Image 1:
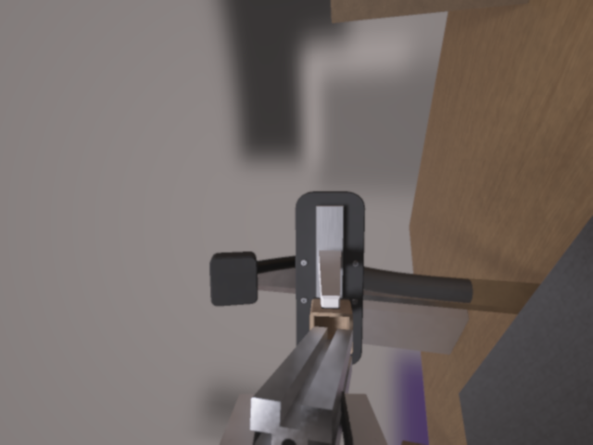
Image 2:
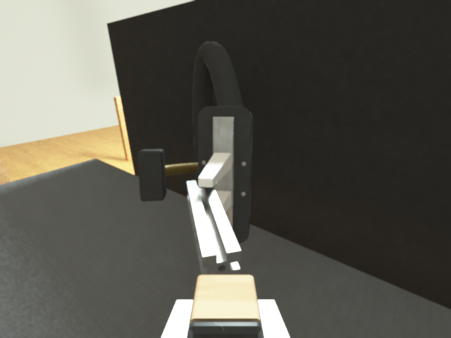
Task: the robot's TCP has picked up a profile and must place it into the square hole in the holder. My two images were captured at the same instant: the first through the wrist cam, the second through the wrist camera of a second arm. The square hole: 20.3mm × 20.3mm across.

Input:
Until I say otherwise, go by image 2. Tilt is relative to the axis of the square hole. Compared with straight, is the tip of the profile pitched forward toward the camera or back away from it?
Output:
The tip is pitched back away from the camera.
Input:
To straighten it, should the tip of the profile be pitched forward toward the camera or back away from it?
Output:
The tip should be pitched forward toward the camera.
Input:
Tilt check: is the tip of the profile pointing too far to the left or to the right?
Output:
right
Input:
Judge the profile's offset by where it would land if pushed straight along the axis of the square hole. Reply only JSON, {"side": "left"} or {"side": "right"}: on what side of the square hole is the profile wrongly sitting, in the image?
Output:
{"side": "left"}
